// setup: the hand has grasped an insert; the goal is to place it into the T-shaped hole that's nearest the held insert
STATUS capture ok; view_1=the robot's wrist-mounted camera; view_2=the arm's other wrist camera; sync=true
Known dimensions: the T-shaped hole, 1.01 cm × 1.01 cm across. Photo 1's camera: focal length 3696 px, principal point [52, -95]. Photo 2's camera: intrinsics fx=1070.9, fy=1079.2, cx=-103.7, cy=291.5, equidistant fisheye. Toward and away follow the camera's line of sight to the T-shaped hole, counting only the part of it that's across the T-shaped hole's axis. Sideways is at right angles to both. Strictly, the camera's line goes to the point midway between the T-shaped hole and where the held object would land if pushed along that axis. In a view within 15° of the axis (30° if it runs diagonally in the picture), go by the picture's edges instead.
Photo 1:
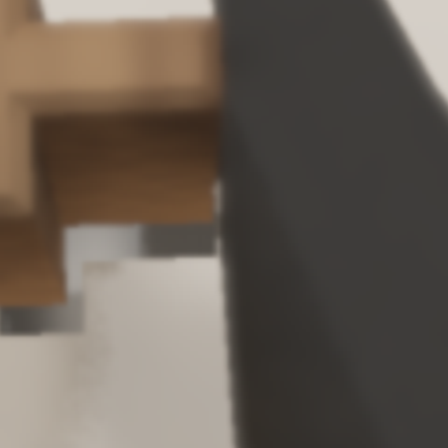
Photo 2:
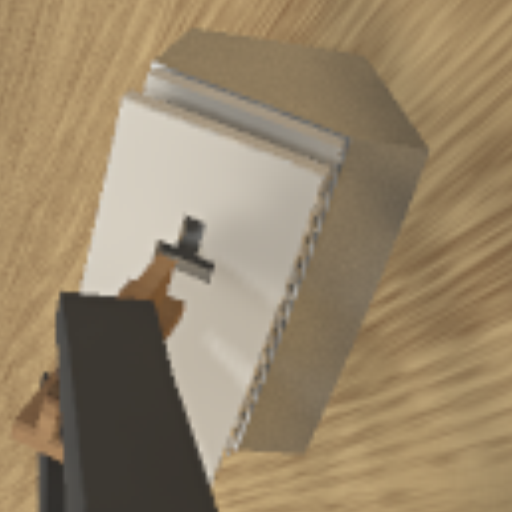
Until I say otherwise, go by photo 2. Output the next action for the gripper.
It's lined up and straight, so push it straight in.
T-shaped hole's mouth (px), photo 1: [104, 219]
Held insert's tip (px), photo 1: [99, 192]
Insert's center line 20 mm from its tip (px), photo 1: [87, 134]
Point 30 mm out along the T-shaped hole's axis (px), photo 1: [88, 139]
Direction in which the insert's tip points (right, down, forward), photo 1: [0.03, 0.18, 0.98]
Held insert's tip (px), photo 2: [161, 280]
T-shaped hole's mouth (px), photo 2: [188, 245]
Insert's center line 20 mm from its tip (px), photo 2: [107, 351]
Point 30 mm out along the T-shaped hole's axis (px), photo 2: [112, 345]
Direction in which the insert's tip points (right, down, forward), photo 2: [0.55, -0.48, 0.69]
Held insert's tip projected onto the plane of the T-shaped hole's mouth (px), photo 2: [188, 245]
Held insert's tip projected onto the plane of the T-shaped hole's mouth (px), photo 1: [104, 219]
